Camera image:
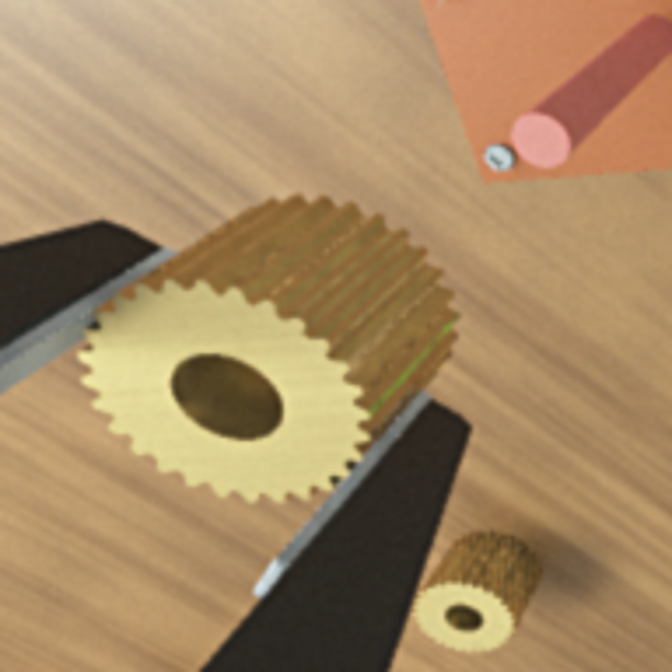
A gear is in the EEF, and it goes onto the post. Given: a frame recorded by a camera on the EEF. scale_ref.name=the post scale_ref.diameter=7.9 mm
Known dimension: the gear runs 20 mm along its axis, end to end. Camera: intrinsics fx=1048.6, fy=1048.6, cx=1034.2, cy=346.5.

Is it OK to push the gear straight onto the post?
No. Move the gear 6.1 mm to the right and 2.6 mm toward the top of the picture. Then slide it straight on.
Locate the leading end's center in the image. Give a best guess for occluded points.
(341, 299)
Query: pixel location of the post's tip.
(540, 140)
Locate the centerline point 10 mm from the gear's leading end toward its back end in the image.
(288, 345)
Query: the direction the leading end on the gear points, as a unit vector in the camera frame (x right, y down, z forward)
[-0.04, -0.50, 0.86]
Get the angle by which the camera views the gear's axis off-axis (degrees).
40
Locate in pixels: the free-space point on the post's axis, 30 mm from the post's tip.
(448, 225)
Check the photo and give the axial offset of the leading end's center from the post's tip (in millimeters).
43.7
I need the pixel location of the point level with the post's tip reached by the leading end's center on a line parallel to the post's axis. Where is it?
(501, 159)
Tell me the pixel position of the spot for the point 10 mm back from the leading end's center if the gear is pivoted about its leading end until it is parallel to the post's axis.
(288, 345)
